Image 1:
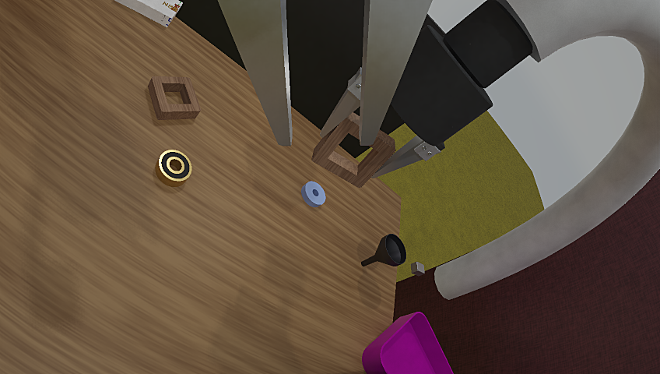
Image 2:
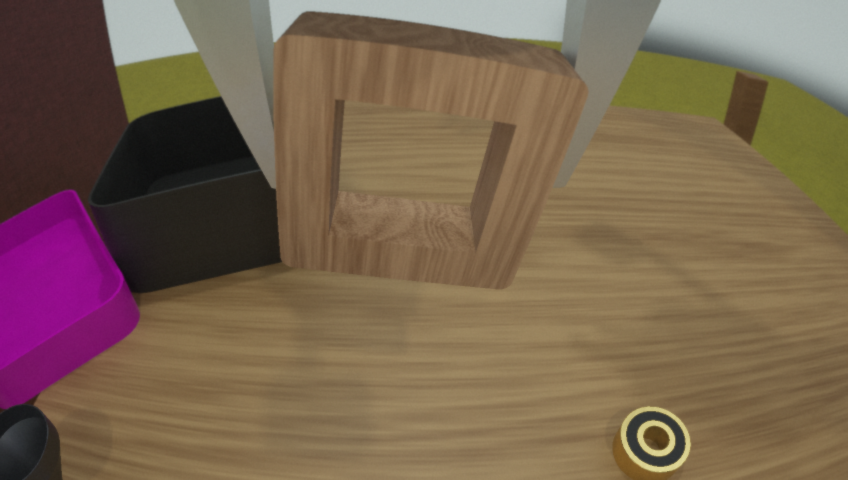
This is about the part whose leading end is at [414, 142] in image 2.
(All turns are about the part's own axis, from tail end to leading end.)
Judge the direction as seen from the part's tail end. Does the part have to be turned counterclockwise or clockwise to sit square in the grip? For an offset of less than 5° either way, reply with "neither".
counterclockwise

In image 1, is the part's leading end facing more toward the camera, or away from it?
toward
